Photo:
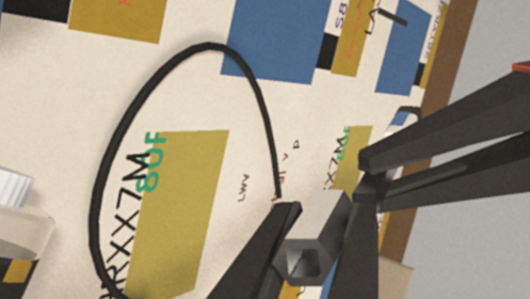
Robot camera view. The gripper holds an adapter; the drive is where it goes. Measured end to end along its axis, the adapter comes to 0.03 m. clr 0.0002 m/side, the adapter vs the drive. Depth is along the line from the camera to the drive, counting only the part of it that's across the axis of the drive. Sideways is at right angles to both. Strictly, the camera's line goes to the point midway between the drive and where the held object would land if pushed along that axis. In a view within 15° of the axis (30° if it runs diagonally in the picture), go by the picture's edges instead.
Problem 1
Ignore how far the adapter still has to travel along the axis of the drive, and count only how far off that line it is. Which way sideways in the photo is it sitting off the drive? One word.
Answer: left

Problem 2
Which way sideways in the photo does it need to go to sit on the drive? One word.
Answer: right

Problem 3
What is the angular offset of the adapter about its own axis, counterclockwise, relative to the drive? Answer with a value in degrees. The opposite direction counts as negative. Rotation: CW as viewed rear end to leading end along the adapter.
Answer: 0

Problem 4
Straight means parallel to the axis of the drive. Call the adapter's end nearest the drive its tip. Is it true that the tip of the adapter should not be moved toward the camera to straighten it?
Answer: No

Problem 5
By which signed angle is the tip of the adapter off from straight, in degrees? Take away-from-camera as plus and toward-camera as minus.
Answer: +3°

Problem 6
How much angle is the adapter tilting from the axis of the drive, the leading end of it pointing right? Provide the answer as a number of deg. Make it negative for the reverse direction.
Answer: -2

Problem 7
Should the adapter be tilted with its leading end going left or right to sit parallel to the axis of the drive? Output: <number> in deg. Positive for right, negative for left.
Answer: 2

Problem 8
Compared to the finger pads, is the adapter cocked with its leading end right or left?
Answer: left

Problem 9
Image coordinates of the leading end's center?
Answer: (332, 210)

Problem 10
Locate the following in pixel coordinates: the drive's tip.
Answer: (364, 204)

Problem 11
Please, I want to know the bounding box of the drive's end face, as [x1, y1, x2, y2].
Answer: [351, 192, 377, 215]

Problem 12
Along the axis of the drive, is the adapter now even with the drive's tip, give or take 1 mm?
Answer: no

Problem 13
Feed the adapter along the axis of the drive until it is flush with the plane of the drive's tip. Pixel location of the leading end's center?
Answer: (337, 203)
